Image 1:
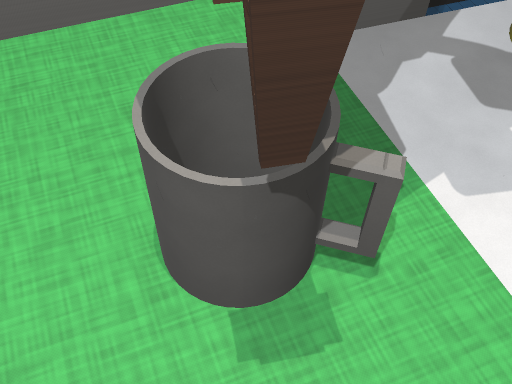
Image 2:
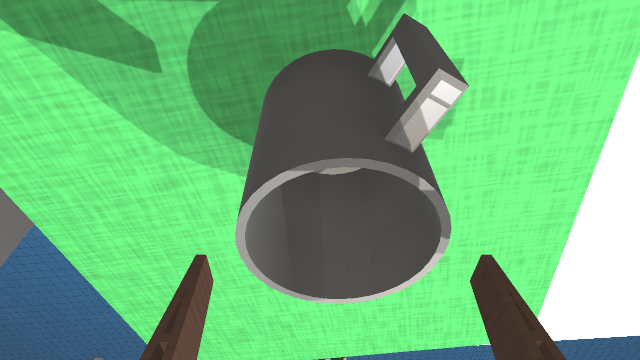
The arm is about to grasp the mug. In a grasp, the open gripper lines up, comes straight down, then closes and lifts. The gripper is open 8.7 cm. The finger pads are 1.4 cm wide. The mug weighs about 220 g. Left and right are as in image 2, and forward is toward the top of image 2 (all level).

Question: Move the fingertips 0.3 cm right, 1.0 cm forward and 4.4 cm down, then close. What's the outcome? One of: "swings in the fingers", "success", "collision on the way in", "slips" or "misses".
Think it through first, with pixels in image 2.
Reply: Open fingertips: (235, 161) and (452, 162)
Their height above the table: 6.1 cm
Way in: clear.
The fingers overlap it by 2.9 cm from their tips.
Width at the pads: 7.5 cm
Once gripped, the pads press on it about 10° from head-on.
Weight: about 220 g
Center of mass: (343, 151), 1.2 cm horizontally from the middle of where it's gripped
The pads can hold that.
Answer: success
